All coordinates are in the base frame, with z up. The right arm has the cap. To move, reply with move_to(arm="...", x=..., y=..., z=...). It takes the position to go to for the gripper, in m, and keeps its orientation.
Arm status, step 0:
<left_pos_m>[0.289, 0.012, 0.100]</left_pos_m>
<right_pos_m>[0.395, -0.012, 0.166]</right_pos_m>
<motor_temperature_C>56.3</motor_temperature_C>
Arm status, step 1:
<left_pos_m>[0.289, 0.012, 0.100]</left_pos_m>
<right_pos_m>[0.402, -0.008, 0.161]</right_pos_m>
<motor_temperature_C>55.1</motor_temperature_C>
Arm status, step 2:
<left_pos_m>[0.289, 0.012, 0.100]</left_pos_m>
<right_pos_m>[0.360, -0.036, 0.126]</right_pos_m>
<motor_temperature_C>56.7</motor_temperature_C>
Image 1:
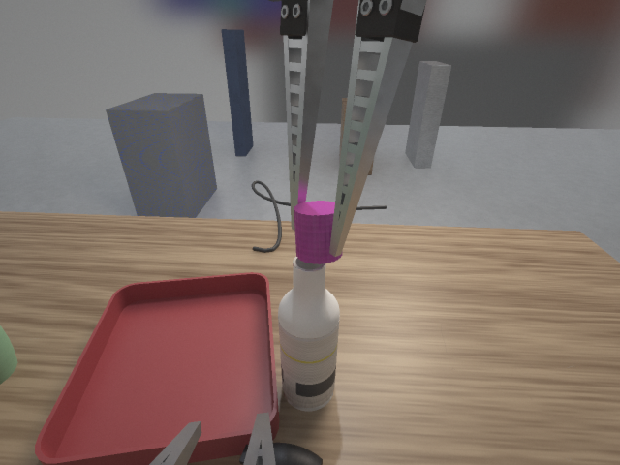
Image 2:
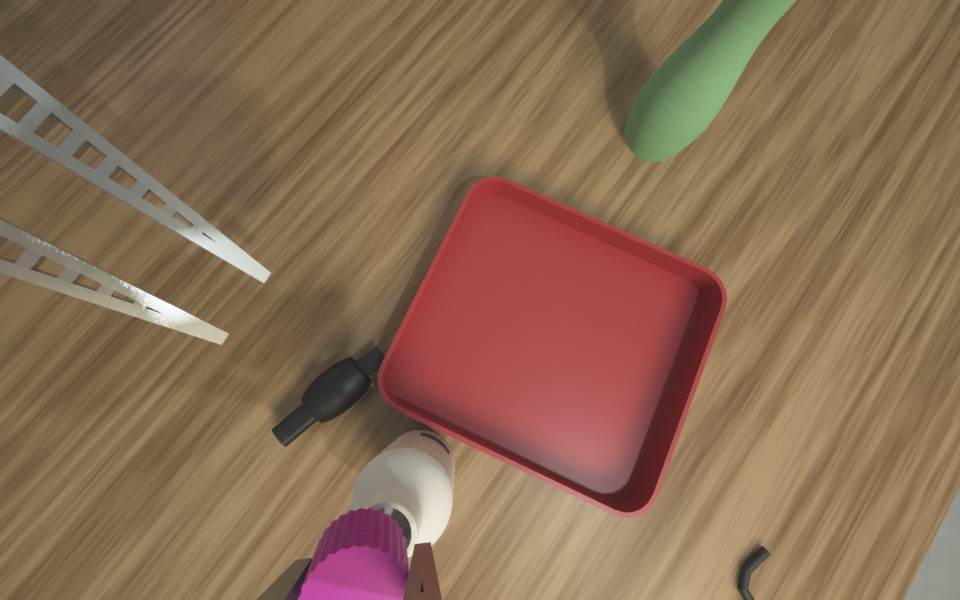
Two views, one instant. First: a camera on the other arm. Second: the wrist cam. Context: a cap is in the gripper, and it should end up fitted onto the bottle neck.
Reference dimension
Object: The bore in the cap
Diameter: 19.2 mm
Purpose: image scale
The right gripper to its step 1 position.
move_to(arm="right", x=0.402, y=-0.008, z=0.161)

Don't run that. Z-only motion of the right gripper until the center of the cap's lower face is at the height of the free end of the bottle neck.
move_to(arm="right", x=0.360, y=-0.036, z=0.119)
